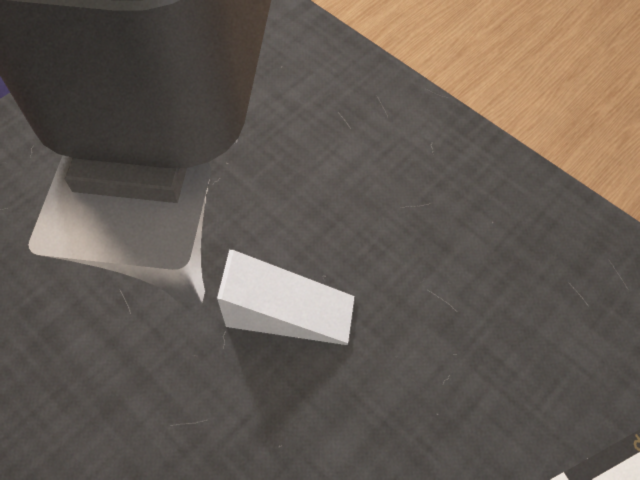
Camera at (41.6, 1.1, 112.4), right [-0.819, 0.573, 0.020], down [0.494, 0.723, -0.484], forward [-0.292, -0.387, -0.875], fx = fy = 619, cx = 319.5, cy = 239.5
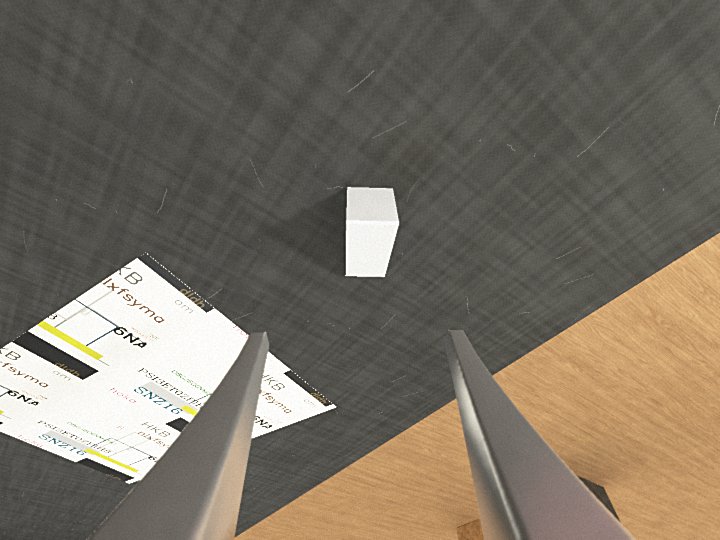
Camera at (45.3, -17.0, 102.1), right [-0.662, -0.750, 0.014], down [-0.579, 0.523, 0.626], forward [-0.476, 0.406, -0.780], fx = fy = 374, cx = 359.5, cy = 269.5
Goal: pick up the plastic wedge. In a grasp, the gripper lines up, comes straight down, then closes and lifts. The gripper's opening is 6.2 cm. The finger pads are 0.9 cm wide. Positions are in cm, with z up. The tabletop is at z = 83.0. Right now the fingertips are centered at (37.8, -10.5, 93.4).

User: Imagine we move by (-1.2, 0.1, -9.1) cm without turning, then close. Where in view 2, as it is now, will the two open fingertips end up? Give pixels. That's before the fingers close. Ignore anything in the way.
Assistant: (313, 224) and (425, 223)

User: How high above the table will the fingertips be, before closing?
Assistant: 1.4 cm

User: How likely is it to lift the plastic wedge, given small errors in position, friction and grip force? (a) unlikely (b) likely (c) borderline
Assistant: b

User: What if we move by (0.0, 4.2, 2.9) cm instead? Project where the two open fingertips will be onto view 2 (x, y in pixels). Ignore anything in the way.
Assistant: (170, 461) and (356, 458)

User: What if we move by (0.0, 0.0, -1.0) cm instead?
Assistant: (272, 317) and (440, 315)
